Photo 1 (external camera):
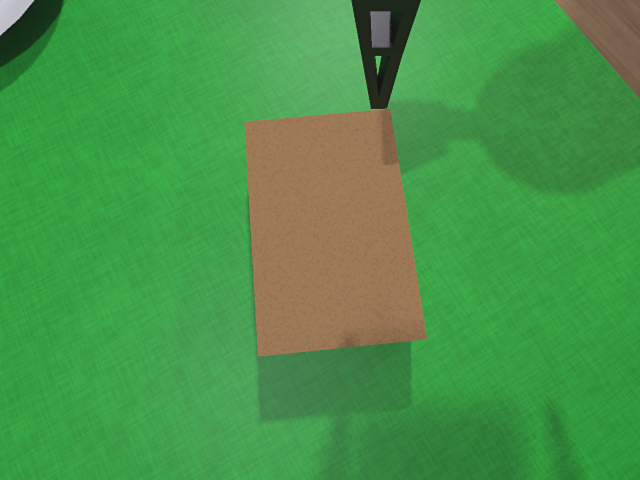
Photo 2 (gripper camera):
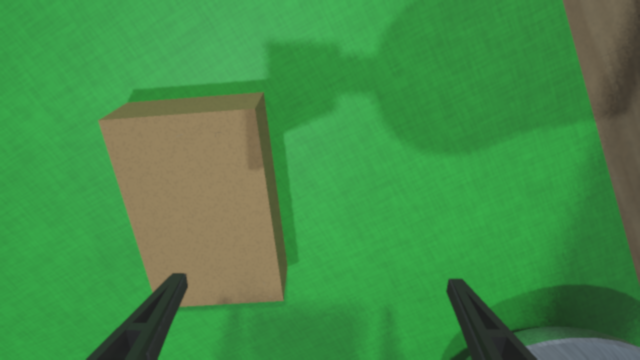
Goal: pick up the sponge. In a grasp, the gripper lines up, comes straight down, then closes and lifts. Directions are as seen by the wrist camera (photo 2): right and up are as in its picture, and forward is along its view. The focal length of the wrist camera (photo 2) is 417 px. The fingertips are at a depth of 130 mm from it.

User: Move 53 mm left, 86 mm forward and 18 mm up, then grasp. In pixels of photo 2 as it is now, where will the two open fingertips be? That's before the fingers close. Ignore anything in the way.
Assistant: (137, 206) and (294, 209)

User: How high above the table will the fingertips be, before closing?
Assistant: 6 mm

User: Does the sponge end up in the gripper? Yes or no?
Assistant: Yes
